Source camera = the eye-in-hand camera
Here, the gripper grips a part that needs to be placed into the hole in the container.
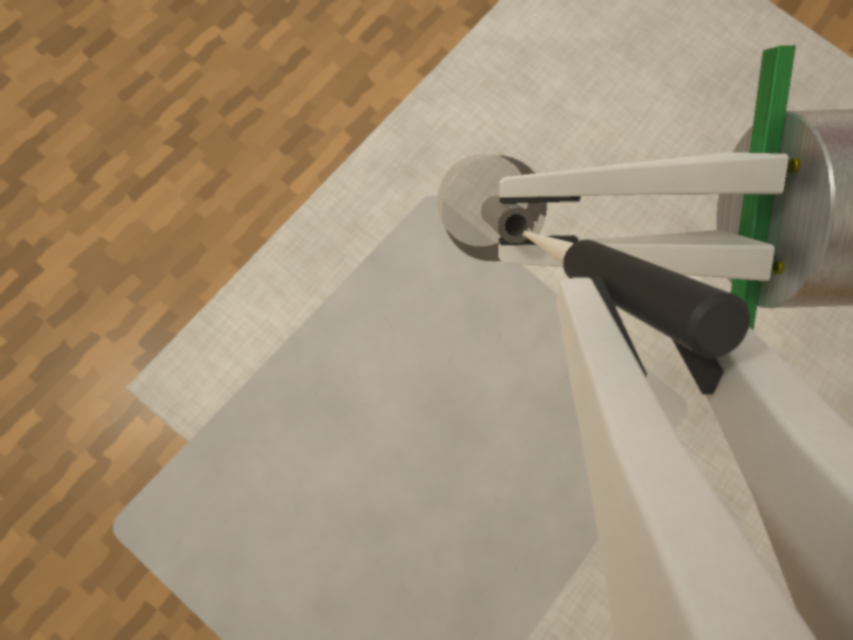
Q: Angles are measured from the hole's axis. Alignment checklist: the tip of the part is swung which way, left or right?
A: left
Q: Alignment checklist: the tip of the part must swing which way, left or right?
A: right
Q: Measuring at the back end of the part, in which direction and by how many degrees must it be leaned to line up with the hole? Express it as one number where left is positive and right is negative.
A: +6°
